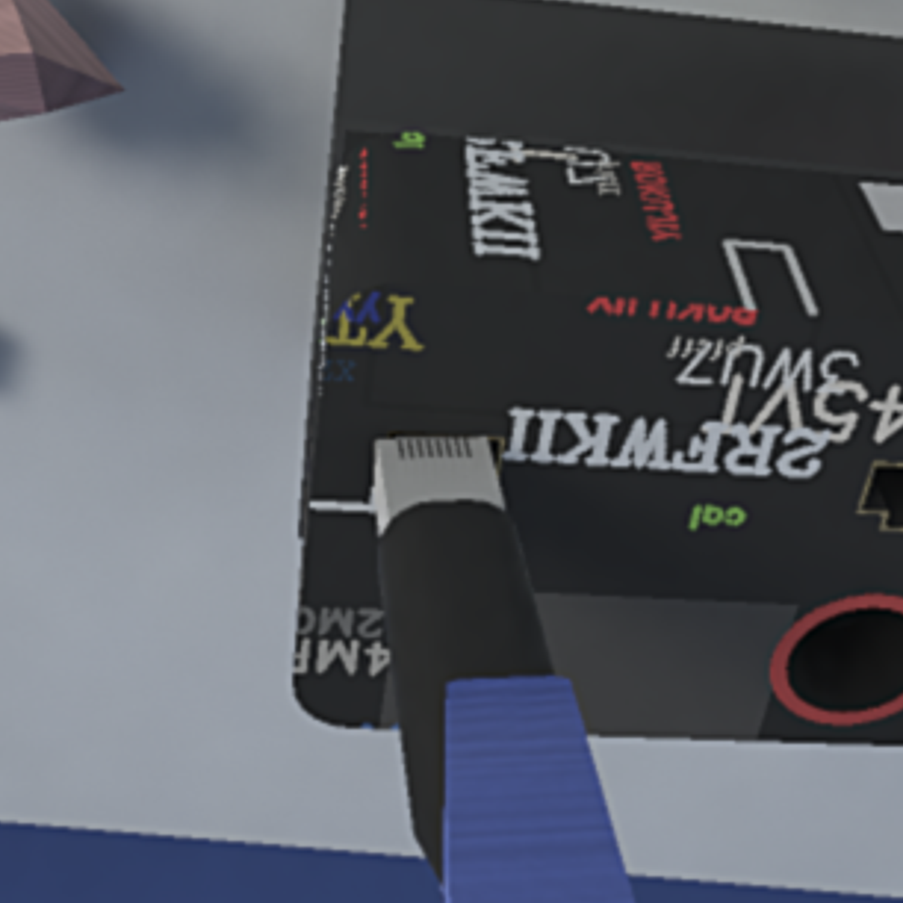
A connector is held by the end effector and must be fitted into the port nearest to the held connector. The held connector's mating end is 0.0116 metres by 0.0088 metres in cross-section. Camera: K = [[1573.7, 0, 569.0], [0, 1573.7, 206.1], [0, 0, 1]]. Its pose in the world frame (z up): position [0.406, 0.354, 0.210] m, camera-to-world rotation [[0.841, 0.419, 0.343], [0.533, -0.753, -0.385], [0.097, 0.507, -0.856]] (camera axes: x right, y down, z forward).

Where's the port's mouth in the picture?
x=442, y=461

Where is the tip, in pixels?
x=429, y=463

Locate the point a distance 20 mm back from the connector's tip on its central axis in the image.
x=453, y=580

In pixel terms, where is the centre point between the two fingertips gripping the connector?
x=501, y=757

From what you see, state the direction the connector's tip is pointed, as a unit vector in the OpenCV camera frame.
[-0.19, -0.41, 0.89]

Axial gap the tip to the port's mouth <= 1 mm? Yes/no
yes

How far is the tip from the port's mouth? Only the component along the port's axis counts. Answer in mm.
0.9 mm

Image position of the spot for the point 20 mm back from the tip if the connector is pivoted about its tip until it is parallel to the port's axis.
x=434, y=598

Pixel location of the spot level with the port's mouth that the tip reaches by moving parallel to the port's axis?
x=429, y=457

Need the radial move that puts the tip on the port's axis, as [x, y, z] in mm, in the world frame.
[1.5, 0.2, 0.0]

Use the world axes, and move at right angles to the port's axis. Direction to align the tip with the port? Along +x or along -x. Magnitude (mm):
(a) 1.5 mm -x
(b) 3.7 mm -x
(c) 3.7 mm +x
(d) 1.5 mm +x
d

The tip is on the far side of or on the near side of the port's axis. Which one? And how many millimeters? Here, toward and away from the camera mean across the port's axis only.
near side, 0.6 mm

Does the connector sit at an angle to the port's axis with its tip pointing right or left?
left

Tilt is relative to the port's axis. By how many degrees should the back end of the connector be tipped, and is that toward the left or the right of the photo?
5°, toward the left.

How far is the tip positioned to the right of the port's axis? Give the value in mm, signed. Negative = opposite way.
-1.4

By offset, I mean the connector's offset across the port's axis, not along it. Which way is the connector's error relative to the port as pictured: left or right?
Left

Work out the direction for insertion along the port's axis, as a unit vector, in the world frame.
[0.00, 0.00, -1.00]

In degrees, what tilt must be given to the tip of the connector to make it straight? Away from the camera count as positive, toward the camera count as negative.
-6°

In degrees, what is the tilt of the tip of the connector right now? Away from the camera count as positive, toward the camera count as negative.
+6°
